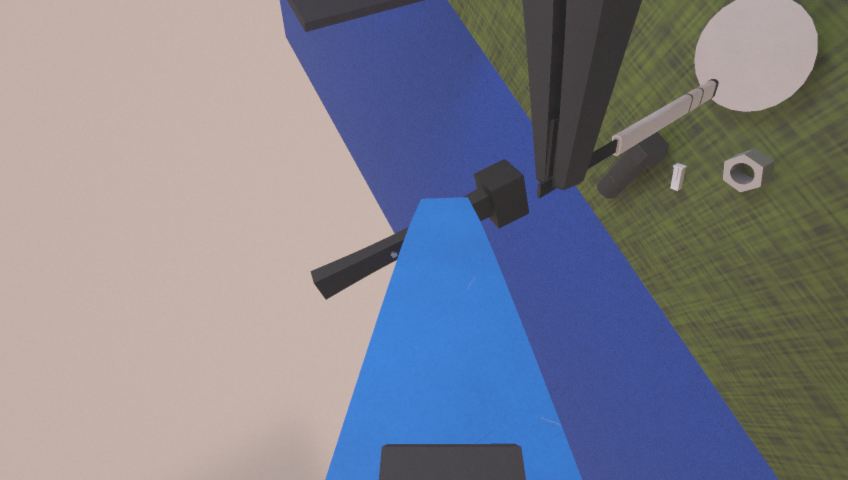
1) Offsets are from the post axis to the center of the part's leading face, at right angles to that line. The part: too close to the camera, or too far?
Too close
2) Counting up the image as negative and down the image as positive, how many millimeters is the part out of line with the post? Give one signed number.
-5.7 mm
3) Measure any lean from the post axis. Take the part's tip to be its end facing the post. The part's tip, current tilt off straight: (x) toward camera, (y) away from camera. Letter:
x
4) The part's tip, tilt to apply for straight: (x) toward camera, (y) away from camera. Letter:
y
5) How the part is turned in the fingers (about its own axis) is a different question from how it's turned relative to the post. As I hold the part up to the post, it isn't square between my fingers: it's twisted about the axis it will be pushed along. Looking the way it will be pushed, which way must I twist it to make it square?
Clockwise
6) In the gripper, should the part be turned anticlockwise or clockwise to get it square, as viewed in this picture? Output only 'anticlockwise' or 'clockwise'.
clockwise
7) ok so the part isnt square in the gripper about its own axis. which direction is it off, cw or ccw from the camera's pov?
ccw
